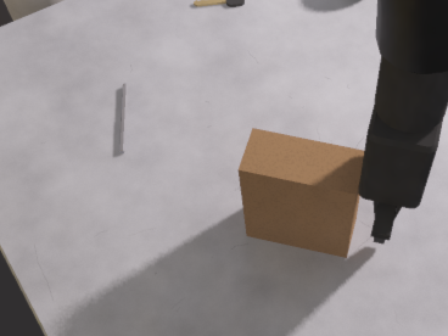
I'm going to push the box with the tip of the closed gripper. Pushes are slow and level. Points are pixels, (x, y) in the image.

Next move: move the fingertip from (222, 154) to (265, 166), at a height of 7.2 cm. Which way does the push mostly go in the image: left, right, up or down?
right

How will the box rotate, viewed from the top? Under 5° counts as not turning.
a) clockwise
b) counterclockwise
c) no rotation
c
